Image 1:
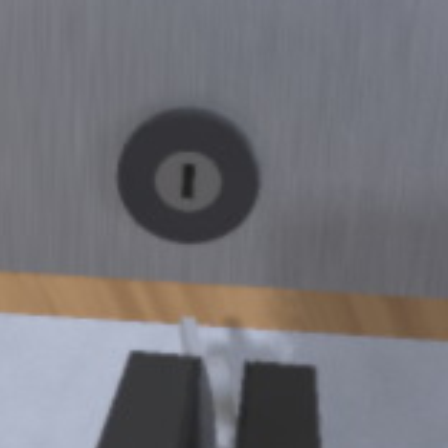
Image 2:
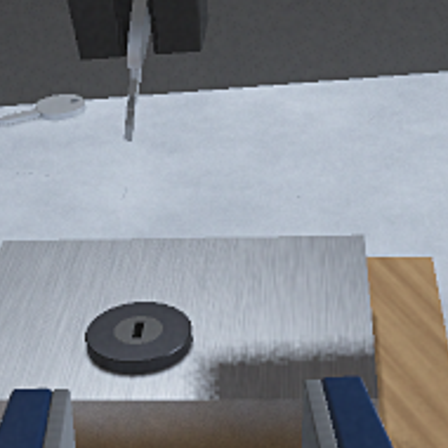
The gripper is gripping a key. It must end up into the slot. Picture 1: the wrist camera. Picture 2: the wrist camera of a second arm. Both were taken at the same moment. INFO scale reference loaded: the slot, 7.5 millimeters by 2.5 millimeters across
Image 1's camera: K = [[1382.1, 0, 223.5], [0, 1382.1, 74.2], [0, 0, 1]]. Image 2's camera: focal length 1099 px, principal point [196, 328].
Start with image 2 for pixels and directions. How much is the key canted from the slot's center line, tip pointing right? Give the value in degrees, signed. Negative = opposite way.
-11

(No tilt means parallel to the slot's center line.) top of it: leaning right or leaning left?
right

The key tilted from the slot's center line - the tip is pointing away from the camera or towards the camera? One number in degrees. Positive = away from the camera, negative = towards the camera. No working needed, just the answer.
+2

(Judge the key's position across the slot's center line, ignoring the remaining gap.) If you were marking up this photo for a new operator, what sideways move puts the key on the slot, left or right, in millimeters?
Left, 3 mm

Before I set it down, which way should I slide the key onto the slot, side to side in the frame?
Left
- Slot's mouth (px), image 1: [188, 181]
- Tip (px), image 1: [184, 325]
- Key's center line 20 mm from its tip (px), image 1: [203, 398]
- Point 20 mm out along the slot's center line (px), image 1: [181, 228]
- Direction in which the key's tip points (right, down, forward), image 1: [-0.17, -0.36, 0.92]
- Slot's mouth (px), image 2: [138, 330]
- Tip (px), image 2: [128, 139]
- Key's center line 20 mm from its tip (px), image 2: [137, 58]
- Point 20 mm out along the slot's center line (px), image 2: [130, 264]
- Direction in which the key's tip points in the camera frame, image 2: [-0.14, 0.81, 0.57]
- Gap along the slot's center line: 54 mm
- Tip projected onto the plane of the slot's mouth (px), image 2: [148, 328]
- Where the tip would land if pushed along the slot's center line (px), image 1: [202, 179]

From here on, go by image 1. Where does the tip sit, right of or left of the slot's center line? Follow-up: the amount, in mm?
3 mm right

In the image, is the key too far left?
No
